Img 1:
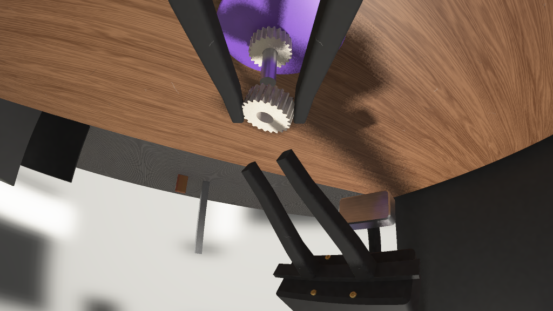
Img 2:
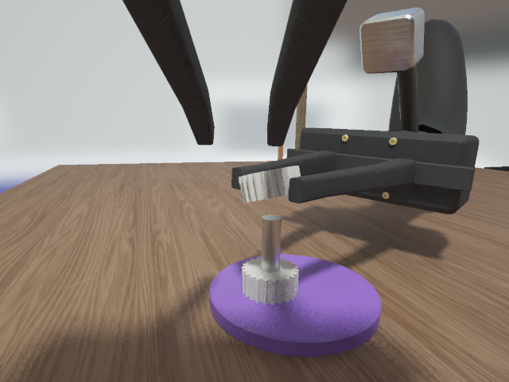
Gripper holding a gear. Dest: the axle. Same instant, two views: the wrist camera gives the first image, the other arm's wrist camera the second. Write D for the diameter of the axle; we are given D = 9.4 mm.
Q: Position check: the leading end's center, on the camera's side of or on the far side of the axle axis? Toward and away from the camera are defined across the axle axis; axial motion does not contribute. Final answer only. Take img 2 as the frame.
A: camera's side
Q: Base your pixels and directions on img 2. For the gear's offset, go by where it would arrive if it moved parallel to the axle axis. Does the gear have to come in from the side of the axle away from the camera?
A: No
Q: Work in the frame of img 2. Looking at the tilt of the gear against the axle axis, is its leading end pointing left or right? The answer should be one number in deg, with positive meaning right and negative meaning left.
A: 12
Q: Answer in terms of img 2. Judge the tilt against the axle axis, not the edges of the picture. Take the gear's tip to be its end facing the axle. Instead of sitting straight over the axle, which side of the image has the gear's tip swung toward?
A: Right
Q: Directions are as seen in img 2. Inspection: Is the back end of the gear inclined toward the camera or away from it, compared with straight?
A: The back end is inclined 10° away from the camera.
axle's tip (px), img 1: (267, 82)
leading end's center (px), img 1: (271, 101)
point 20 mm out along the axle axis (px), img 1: (265, 110)
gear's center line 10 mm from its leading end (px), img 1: (265, 115)
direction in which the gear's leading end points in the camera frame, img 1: [0.31, -0.86, 0.41]
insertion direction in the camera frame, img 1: [0.04, -0.91, 0.42]
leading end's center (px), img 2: (273, 196)
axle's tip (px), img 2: (271, 217)
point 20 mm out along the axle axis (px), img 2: (273, 176)
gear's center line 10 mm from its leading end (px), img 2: (269, 175)
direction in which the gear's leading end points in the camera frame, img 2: [0.19, 0.98, 0.01]
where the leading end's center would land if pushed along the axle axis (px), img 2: (272, 220)
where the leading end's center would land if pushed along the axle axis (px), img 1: (272, 86)
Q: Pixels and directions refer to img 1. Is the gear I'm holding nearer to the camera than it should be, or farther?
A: It's farther than it should be.
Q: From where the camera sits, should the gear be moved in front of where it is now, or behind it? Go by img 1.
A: in front
